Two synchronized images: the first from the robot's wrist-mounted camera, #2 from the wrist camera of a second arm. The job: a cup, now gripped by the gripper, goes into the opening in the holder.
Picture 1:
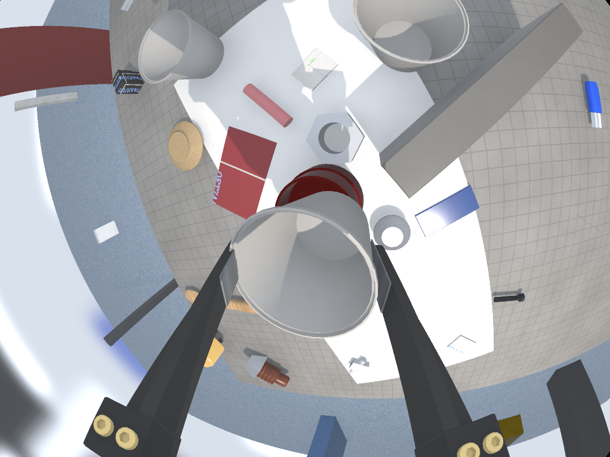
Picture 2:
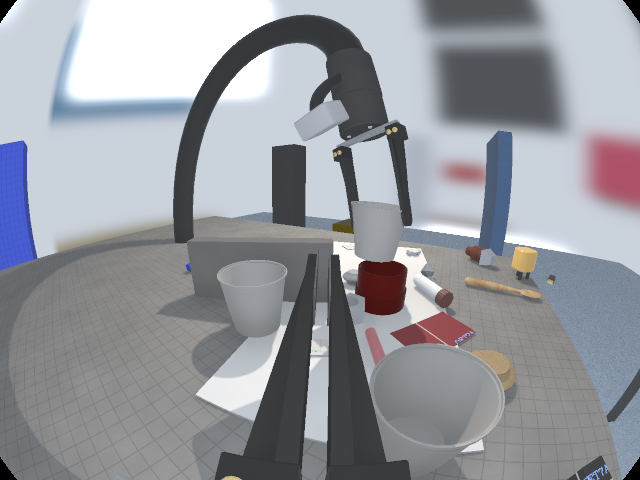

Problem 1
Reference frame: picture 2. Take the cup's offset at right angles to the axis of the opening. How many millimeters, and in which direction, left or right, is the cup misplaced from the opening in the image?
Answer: 12 mm, left
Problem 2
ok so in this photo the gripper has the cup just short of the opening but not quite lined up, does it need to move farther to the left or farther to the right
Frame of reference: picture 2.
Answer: farther to the right
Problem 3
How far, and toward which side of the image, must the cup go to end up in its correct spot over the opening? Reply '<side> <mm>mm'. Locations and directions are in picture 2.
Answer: right 12mm
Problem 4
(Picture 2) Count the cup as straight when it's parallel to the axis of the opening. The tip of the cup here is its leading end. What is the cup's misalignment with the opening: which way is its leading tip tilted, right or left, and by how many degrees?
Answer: Left, 3 degrees
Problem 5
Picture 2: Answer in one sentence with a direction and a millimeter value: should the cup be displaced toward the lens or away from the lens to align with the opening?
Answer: It should be displaced 8 mm toward the lens.
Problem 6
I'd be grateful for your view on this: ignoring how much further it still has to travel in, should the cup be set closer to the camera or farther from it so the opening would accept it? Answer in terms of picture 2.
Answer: closer
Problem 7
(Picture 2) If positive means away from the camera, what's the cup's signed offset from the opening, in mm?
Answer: +8 mm
